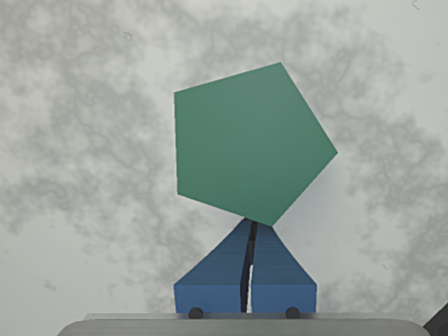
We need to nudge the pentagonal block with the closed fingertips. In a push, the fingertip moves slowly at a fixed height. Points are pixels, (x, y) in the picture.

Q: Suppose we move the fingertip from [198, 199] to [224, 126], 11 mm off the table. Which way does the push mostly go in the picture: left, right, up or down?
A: up

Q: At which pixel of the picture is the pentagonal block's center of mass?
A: [251, 136]

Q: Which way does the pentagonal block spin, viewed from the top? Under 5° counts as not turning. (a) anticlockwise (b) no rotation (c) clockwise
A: c
